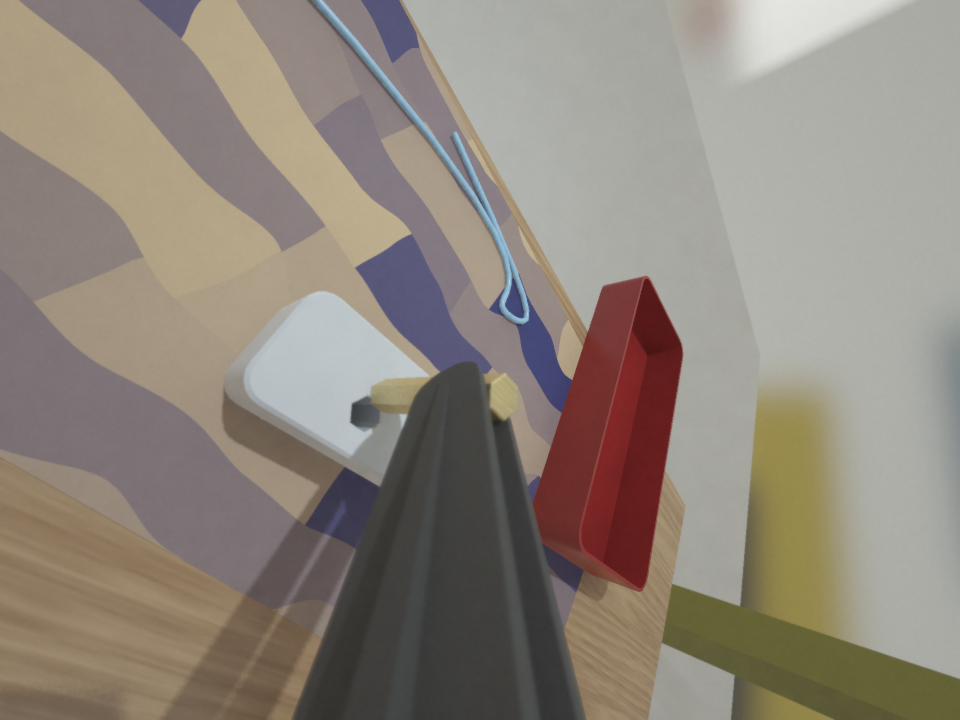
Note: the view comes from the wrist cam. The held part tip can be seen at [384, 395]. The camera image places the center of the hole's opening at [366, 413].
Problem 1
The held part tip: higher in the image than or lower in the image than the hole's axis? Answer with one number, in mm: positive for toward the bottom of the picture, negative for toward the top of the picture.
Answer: -7

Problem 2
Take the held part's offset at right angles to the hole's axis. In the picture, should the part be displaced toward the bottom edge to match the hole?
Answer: Yes

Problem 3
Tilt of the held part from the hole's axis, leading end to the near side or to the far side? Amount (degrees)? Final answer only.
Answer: 1 degree to the near side

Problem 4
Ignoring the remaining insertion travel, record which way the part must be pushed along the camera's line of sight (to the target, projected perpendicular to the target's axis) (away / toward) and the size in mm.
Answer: Toward, 7 mm

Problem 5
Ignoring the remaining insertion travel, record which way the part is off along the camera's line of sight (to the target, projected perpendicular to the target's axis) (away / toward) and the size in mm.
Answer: Away, 7 mm

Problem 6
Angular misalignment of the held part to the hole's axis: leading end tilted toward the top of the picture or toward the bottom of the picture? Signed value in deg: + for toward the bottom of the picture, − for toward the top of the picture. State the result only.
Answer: 0

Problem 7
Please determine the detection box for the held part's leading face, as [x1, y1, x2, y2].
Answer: [371, 380, 396, 410]

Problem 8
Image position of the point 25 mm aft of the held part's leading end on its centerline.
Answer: [423, 396]

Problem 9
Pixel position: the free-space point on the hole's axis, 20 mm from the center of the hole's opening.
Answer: [395, 415]

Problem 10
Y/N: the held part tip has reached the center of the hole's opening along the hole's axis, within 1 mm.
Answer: yes

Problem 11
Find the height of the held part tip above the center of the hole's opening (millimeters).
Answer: 0

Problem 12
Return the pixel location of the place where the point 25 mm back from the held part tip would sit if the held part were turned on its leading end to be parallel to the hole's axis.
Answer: [421, 395]

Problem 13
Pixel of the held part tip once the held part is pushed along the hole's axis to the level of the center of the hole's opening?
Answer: [383, 395]
